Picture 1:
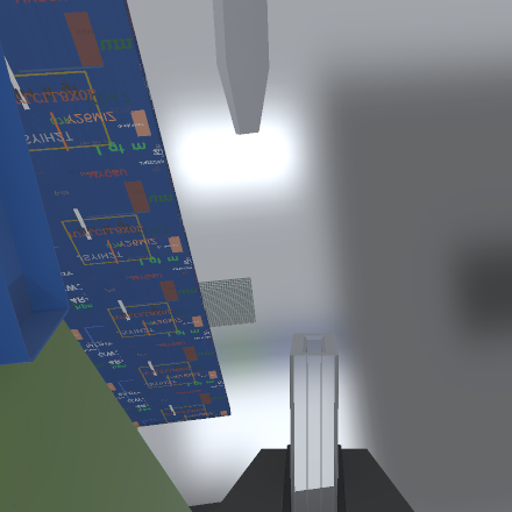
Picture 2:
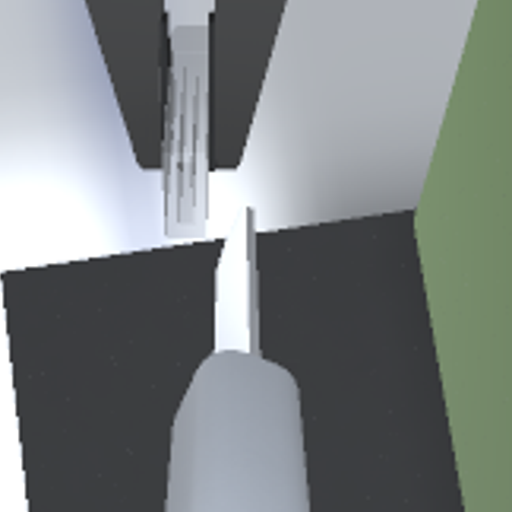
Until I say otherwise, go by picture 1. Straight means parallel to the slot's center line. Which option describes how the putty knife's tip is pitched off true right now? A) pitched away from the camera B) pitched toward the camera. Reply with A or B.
A
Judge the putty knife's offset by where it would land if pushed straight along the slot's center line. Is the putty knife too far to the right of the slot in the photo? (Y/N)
N
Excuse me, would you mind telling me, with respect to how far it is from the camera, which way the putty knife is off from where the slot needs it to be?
Too near the camera
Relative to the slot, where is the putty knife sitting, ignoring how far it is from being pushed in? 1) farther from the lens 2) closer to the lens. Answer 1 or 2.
2
